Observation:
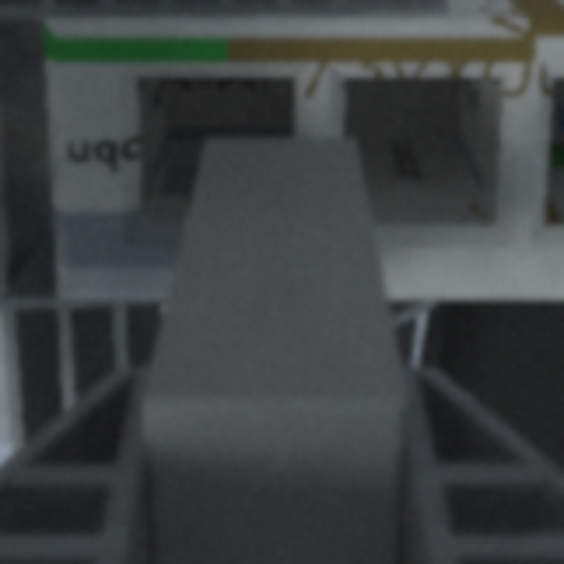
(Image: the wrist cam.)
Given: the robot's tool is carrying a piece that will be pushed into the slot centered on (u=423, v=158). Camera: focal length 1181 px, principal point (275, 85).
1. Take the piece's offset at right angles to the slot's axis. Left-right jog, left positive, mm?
-18.8 mm

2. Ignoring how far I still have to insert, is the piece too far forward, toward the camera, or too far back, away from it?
It's too far back.

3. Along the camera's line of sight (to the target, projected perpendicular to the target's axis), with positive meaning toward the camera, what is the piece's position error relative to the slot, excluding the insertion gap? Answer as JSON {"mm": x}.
{"mm": -2.8}

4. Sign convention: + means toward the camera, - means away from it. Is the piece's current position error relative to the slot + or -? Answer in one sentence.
The error is -.

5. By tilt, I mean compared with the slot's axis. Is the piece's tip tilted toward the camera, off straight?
No.

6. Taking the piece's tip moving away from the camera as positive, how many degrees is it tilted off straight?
2°

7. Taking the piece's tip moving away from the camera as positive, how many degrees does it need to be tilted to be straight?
-2°
